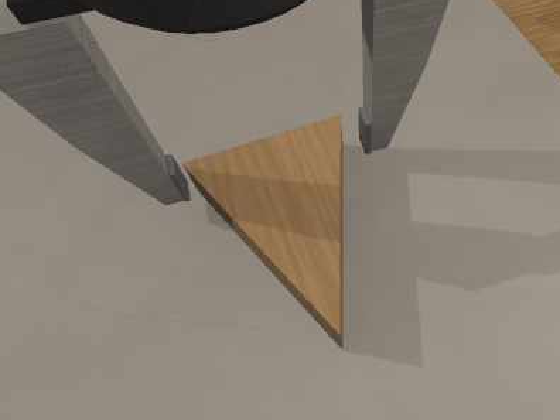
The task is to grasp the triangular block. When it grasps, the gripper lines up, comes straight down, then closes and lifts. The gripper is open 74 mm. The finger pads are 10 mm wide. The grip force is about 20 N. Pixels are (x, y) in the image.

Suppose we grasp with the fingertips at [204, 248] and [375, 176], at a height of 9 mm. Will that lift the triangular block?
Yes.
